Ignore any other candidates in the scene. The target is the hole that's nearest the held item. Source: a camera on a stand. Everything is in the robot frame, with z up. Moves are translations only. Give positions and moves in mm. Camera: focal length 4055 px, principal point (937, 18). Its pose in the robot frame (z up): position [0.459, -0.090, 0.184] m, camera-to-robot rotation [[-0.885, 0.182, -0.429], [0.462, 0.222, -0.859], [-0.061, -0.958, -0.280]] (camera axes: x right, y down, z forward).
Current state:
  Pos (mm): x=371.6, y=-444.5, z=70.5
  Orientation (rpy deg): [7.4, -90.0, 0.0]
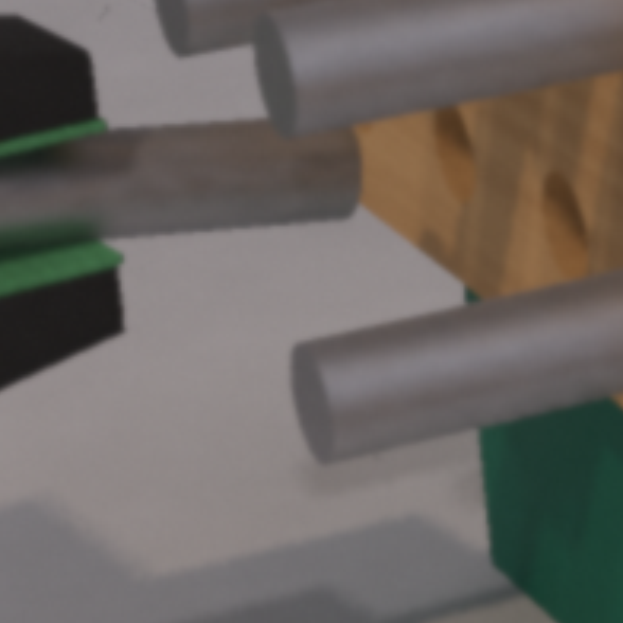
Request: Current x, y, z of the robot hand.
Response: x=371.6, y=-444.5, z=70.5
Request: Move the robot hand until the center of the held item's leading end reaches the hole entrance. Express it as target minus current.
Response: x=-12.4, y=-2.3, z=-1.6
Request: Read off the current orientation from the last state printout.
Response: [7.4, -90.0, 0.0]
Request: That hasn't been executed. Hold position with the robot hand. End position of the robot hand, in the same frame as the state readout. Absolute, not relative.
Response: x=371.6, y=-444.5, z=70.5
